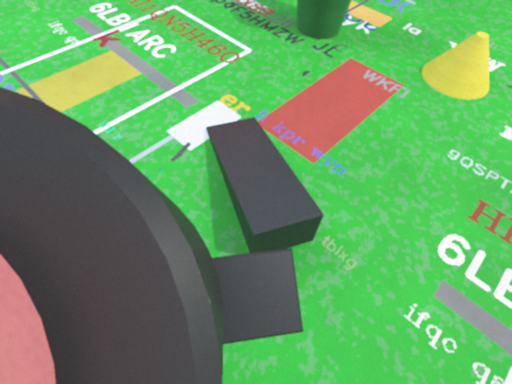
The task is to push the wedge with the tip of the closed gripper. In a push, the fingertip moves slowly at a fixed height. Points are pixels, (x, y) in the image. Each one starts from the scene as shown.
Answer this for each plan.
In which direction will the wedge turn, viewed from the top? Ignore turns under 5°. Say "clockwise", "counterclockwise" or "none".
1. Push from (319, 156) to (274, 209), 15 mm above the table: clockwise
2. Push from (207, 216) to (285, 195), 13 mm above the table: counterclockwise
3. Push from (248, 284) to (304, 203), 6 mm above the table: counterclockwise
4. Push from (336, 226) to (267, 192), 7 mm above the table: clockwise
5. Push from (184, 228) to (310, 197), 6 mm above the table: counterclockwise
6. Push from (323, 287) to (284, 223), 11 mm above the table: none
